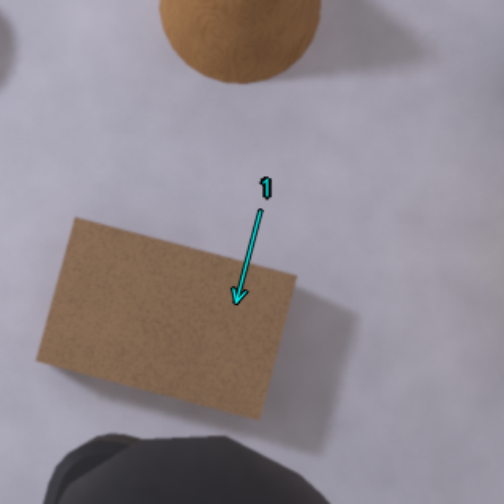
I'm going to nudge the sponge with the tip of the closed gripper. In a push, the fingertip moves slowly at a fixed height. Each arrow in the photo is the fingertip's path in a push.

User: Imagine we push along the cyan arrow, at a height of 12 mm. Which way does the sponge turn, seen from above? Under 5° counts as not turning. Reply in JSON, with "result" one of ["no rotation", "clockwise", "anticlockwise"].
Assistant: {"result": "clockwise"}
